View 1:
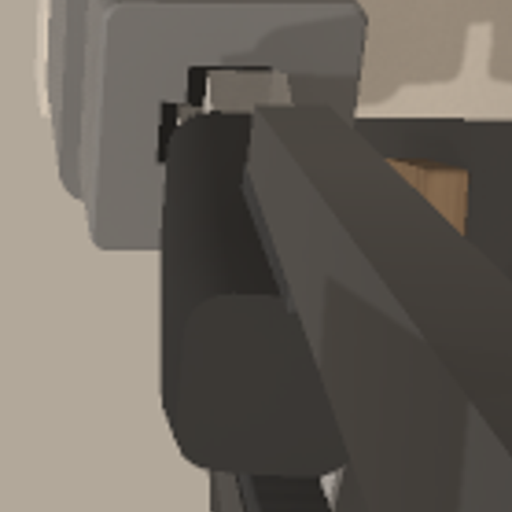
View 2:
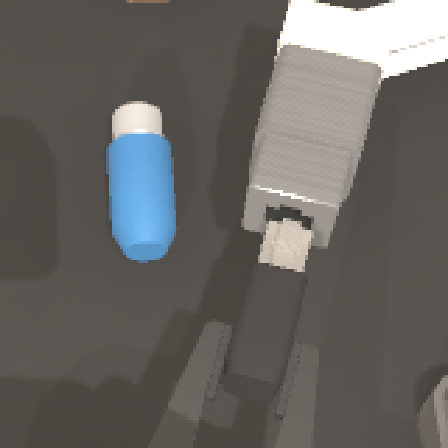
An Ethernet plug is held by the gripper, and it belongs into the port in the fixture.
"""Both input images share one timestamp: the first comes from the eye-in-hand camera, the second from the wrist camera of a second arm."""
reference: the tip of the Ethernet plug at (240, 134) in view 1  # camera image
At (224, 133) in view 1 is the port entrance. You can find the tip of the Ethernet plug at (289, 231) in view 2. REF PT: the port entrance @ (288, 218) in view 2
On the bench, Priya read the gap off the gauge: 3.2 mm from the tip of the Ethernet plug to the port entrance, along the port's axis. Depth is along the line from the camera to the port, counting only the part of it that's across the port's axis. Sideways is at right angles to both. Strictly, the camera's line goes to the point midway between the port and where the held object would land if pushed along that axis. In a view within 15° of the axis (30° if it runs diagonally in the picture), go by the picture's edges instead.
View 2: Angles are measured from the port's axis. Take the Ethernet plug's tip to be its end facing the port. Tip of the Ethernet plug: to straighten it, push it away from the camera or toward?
Toward
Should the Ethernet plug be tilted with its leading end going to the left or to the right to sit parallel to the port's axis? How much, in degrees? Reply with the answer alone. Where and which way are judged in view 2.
Right, 0.7°
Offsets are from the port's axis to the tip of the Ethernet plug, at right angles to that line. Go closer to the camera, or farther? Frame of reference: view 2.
Closer.
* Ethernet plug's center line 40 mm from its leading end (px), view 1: (265, 339)
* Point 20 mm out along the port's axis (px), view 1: (259, 224)
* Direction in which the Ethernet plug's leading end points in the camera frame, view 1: [0.13, -0.47, 0.87]
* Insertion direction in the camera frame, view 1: [0.03, -0.49, 0.87]
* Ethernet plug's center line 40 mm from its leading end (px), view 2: (255, 363)
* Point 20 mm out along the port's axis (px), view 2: (270, 286)
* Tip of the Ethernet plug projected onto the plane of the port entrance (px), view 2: (292, 221)
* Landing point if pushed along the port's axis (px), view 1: (235, 121)
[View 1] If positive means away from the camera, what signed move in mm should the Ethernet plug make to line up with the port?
+1 mm
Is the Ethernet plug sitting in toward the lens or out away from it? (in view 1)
in
